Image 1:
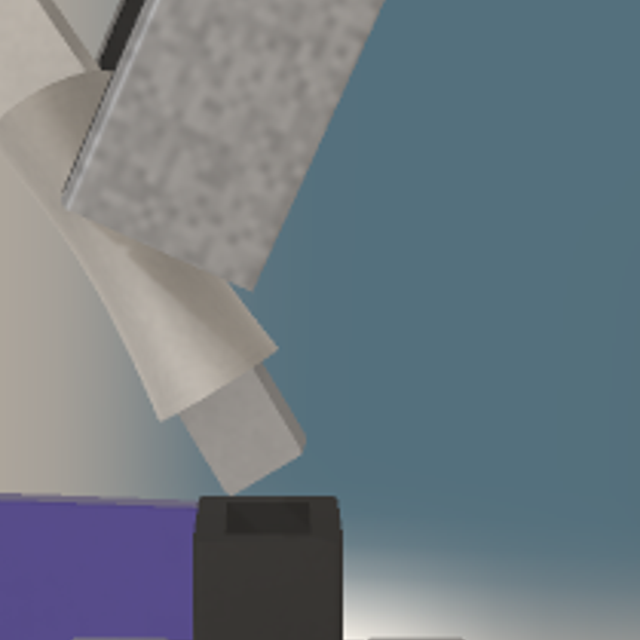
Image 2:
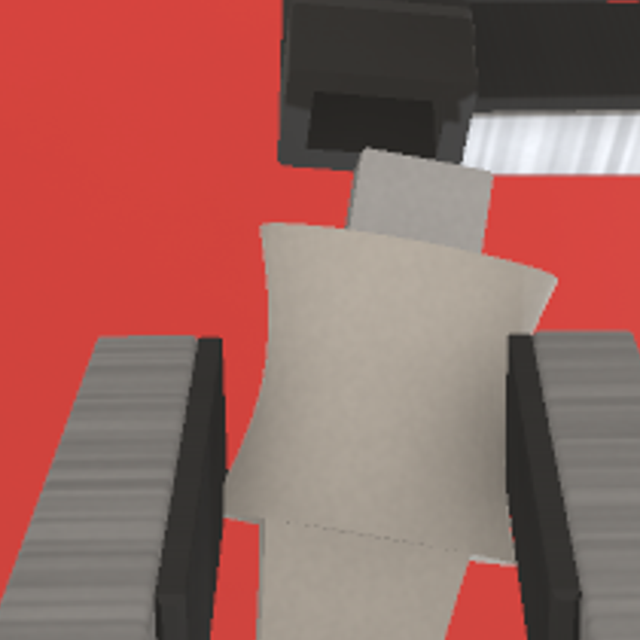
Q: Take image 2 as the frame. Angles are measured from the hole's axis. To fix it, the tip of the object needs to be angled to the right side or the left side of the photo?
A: It needs to be angled to the left side.
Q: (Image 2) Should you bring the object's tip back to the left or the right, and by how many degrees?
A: The left, 10.7°
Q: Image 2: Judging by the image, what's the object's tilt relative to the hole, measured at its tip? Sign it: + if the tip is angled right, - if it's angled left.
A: 10.7°
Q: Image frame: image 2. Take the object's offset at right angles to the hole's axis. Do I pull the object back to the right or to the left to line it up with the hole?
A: left
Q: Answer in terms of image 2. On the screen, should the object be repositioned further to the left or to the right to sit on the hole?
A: It should be repositioned further to the left.
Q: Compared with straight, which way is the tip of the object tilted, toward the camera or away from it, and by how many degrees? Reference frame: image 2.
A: Toward the camera, 30.0°
